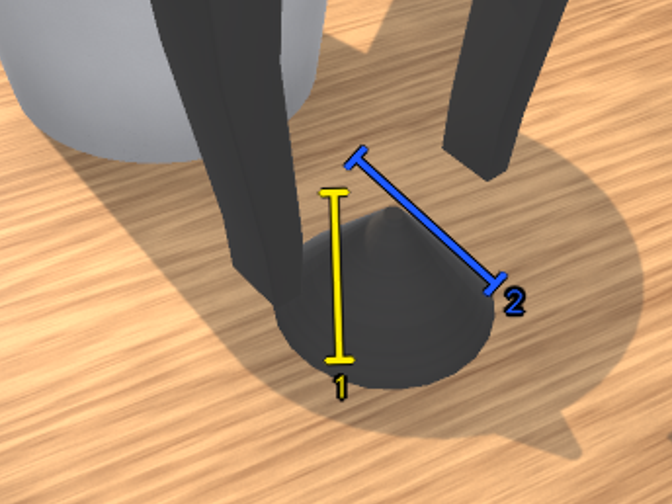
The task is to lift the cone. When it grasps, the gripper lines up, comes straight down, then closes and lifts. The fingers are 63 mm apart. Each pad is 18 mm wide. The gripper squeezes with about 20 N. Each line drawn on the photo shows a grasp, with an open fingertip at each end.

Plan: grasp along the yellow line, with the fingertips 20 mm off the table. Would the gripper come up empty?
Yes.
